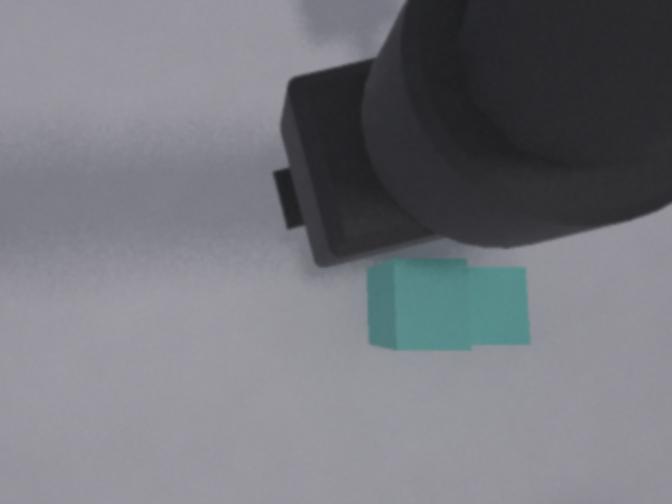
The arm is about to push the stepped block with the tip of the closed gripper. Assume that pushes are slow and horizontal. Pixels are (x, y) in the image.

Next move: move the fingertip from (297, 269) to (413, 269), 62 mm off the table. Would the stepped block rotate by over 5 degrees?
Yes
